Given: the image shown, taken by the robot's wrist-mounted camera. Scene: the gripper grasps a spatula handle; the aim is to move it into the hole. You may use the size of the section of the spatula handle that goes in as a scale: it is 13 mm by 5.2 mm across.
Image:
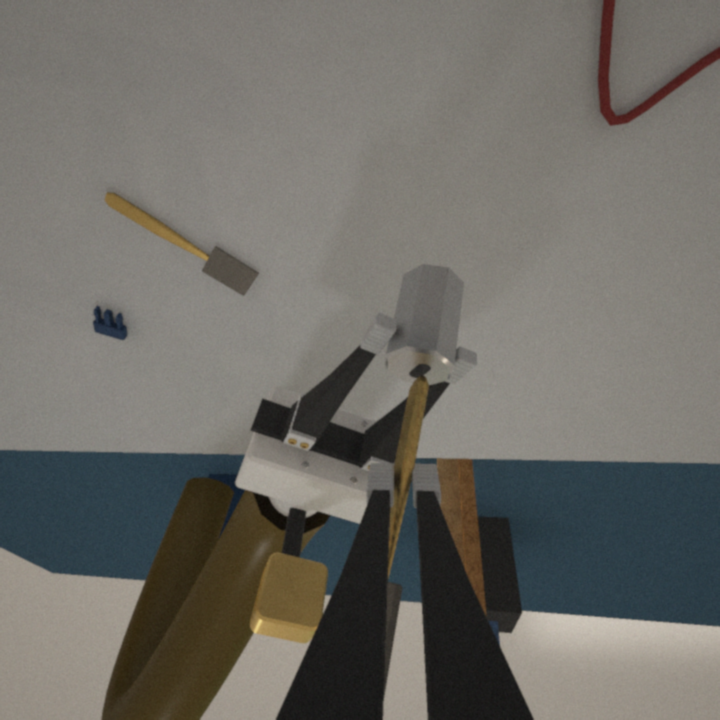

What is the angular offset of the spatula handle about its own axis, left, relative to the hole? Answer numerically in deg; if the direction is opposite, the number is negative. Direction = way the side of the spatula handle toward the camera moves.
1
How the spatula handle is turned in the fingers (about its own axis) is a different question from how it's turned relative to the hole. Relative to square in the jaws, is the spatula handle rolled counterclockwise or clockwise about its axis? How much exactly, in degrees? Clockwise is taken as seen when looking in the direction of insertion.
clockwise, 25 degrees
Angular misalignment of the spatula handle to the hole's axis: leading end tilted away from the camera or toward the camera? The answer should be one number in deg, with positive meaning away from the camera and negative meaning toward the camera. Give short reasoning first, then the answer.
If it were straight, the spatula handle would be seen about 61° from end-on
It's seen about 63° from end-on
Its back end leans 63 - 61 = 2° away from the camera, so its leading end points toward the camera
=> -2
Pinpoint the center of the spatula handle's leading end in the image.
(420, 379)
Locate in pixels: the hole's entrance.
(419, 371)
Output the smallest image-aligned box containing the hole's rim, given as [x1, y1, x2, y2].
[408, 363, 431, 378]
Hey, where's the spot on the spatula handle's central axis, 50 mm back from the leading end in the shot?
(399, 490)
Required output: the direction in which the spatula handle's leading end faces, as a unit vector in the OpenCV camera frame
[0.23, -0.86, 0.45]
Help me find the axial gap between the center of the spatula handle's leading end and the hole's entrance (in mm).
2.5 mm
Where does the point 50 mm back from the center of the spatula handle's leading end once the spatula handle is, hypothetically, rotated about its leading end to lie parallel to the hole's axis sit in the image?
(402, 489)
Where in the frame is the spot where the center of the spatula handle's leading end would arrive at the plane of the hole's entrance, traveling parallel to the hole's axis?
(421, 374)
